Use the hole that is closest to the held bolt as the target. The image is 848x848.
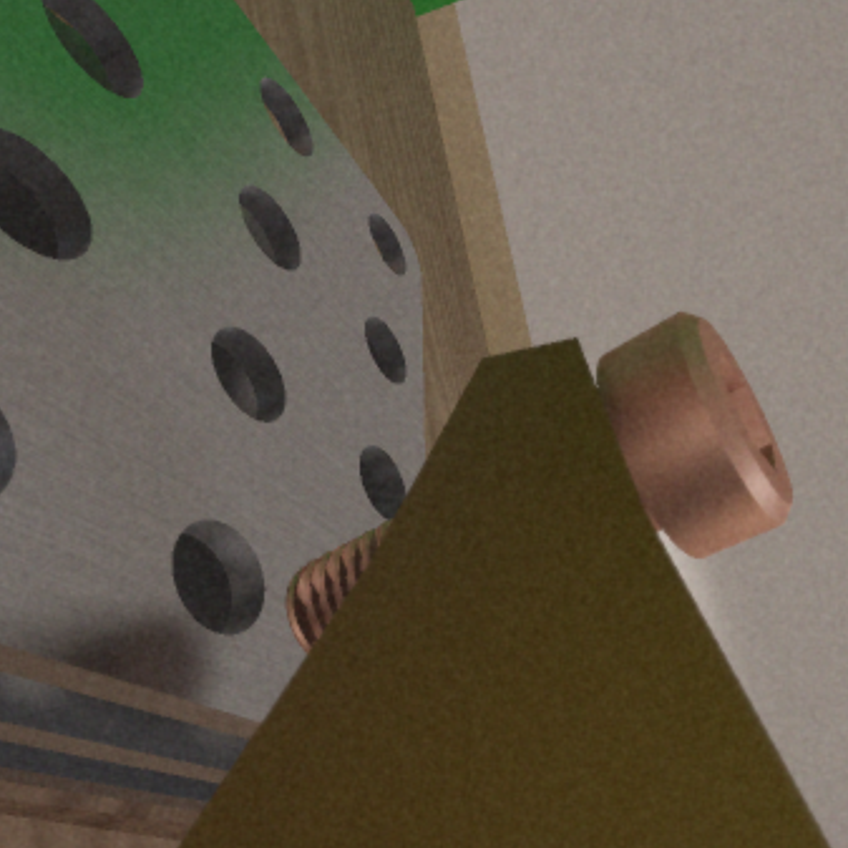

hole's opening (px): (221, 576)
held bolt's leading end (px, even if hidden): (330, 616)
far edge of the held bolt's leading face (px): (363, 602)
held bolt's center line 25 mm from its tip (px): (442, 561)
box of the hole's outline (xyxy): [172, 519, 264, 634]
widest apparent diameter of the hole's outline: 120 px
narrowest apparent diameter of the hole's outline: 87 px
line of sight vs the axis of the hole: 49°
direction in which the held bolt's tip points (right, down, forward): [-0.83, 0.40, 0.37]
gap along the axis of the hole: 16.5 mm
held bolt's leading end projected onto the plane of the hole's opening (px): (252, 641)
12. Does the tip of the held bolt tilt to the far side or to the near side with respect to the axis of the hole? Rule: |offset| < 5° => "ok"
far side
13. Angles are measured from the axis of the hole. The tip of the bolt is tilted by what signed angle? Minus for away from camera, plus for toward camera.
-8°
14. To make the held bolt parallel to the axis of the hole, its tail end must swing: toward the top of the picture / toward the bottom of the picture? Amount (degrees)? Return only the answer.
down, 7°
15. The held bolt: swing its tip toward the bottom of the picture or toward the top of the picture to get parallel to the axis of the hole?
up
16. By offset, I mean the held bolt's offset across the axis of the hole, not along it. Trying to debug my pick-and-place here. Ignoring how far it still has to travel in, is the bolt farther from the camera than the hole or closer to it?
Farther
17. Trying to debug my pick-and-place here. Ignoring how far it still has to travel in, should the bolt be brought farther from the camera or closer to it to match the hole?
Closer
